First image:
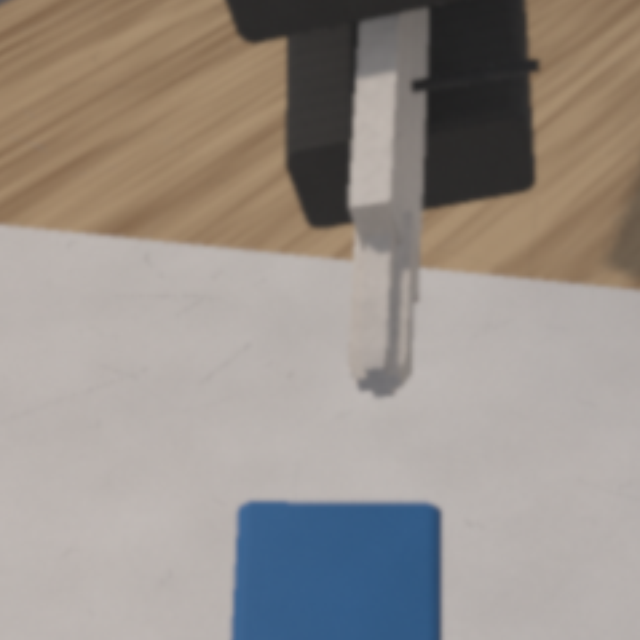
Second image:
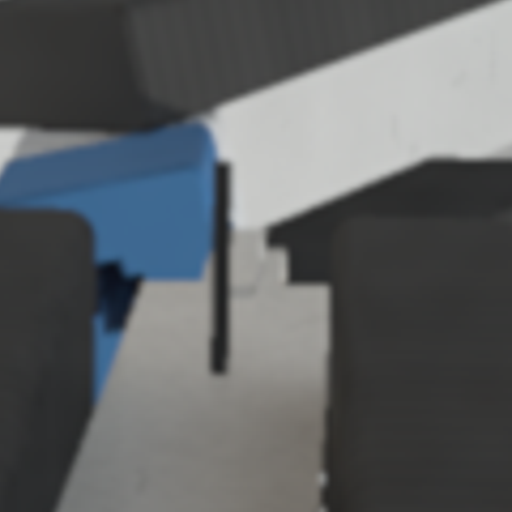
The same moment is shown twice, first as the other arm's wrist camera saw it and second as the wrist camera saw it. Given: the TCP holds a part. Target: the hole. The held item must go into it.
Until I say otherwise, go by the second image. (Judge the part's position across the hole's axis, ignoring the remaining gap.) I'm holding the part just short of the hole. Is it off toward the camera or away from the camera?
It's off toward the camera.
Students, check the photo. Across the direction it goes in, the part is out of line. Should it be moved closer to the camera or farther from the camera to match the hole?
Farther
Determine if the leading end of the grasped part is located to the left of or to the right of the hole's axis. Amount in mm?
right, 8 mm
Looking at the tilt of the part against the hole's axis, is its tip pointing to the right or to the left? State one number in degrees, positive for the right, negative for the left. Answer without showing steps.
1.2
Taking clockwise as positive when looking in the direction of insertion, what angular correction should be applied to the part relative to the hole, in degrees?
-12.9°
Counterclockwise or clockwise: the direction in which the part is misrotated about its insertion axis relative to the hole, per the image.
clockwise
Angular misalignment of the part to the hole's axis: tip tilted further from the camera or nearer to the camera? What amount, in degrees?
further, 1.2 degrees
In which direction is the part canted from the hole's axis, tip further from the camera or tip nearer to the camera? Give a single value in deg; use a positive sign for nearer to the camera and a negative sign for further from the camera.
-1.2
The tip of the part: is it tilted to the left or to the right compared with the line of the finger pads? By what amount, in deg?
right, 1.5 degrees
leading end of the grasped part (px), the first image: (379, 383)
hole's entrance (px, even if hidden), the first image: (341, 555)
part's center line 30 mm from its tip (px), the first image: (393, 72)
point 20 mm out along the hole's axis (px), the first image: (346, 340)
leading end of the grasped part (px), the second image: (249, 260)
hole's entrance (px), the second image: (111, 296)
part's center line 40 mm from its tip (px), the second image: (201, 486)
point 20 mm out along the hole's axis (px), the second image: (78, 398)
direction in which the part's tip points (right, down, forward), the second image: [0.03, -0.31, 0.95]
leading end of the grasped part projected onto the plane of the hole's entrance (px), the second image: (253, 225)
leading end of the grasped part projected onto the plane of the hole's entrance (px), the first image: (377, 479)
